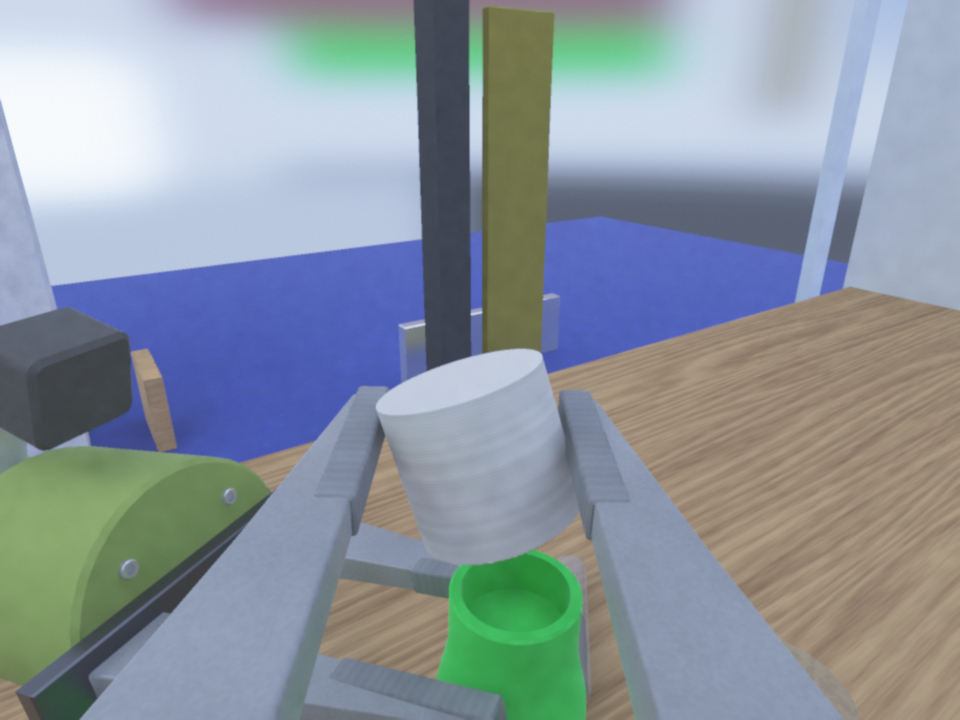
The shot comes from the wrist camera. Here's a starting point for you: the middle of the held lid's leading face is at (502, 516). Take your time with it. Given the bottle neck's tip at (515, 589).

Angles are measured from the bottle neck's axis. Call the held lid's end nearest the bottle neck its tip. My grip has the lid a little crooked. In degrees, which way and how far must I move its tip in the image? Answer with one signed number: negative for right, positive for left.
18°
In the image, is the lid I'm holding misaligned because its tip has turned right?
Yes
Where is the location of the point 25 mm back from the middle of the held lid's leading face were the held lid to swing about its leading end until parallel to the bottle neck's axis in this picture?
(507, 402)
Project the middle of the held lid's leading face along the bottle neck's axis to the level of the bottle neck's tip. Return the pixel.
(499, 589)
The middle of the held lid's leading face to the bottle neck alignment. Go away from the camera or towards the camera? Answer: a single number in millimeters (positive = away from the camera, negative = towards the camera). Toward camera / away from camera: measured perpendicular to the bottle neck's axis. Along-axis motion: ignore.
1
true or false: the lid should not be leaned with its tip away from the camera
false
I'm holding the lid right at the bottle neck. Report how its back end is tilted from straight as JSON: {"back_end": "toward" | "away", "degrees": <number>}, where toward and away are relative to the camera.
{"back_end": "away", "degrees": 8}
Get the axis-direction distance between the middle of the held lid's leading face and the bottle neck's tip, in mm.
18 mm
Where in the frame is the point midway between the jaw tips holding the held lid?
(474, 403)
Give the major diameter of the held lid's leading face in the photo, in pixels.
165 px
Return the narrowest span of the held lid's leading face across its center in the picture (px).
76 px
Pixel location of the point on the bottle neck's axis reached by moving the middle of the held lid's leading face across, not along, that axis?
(519, 516)
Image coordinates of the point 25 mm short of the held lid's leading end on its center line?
(465, 399)
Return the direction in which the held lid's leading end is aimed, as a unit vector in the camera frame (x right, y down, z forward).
[0.29, 0.93, 0.22]
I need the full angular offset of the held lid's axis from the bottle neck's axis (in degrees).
20 deg
